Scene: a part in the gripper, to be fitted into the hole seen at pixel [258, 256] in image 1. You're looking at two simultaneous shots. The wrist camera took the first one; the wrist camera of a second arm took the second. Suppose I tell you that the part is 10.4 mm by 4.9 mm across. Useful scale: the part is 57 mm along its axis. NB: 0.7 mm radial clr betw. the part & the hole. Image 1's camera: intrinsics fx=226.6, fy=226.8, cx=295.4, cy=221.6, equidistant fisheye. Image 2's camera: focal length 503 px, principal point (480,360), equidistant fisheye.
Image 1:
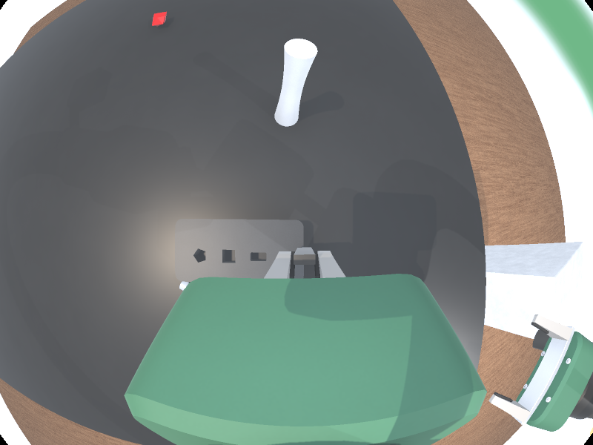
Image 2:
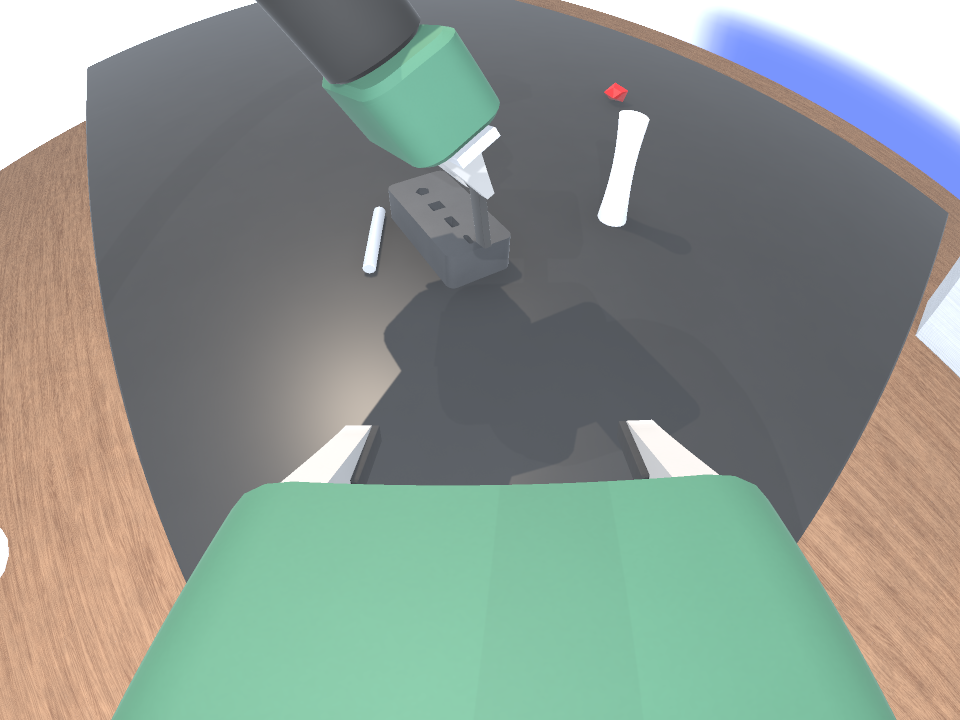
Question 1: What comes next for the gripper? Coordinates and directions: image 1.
Swing the part's tail end 10.0 degrees right and 2.1 degrees up in the image, pivoting on its tip. Move the part 33.2 mm left and 4.4 mm down in the image. Then guide it straight in.
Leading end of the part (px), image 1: (304,250)
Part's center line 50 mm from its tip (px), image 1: (304,258)
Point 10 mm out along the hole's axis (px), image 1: (257,257)
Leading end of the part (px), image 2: (483,244)
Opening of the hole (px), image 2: (451,221)
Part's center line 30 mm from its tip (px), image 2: (478,200)
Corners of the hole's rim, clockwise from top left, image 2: (443,218), (451,215), (460,224), (451,227)
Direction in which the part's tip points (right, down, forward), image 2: [0.10, 0.71, 0.70]
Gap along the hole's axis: 2.3 mm
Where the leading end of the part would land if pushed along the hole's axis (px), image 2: (483,246)
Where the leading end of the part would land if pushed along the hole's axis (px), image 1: (303,250)
